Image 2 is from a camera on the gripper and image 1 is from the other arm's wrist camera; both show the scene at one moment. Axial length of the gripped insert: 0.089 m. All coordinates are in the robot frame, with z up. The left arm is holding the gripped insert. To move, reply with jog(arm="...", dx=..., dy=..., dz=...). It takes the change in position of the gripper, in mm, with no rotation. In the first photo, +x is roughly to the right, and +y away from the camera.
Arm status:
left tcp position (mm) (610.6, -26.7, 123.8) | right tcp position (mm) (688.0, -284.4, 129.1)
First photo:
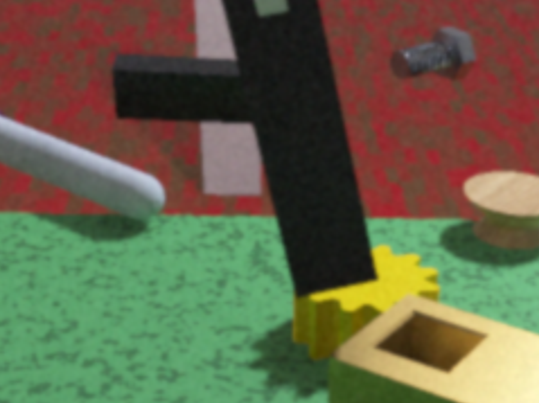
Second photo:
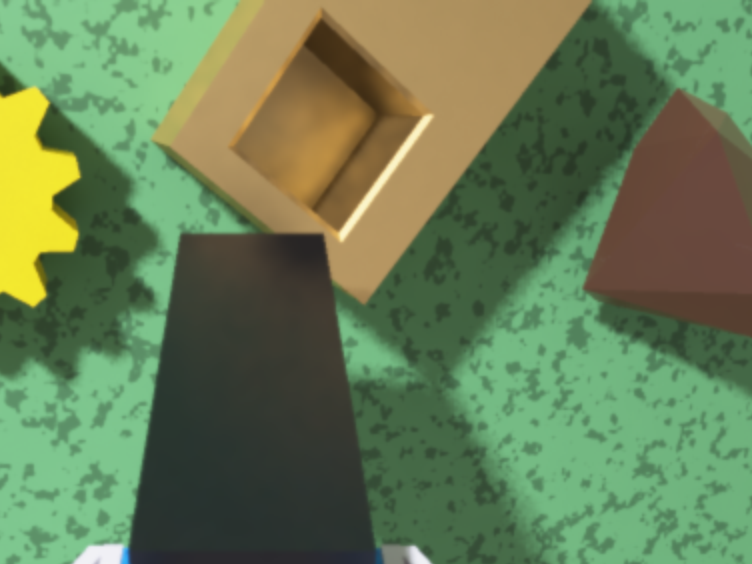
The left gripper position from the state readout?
(610.6, -26.7, 123.8)
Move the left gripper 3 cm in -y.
jog(arm="left", dx=0.0, dy=-30.0, dz=0.0)
